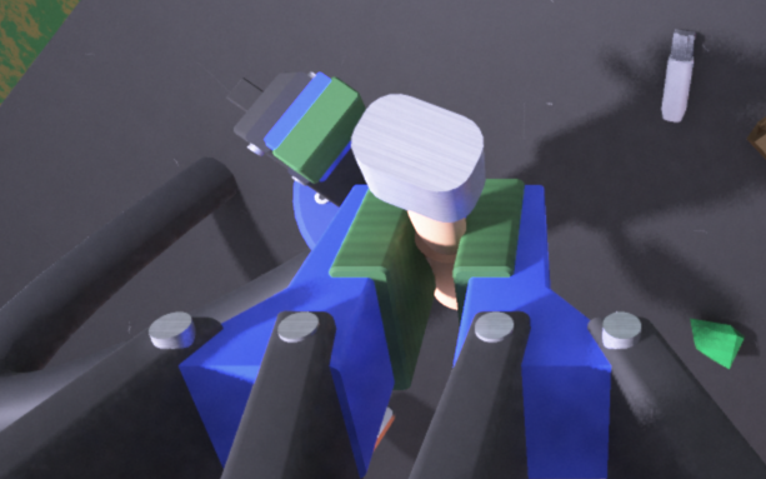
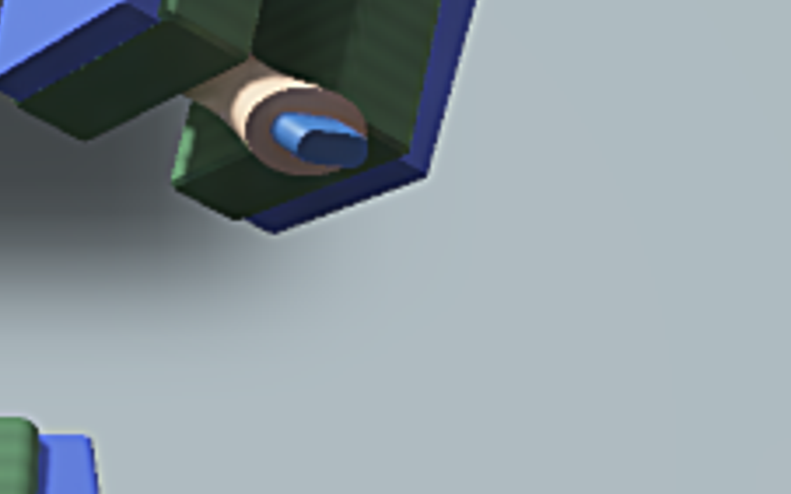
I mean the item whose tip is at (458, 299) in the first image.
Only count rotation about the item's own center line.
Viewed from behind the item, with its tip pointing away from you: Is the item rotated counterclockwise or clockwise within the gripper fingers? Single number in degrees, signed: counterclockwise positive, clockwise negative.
-20.4
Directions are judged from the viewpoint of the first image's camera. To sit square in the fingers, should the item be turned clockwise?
No
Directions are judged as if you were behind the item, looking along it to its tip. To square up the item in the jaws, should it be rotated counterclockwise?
Yes
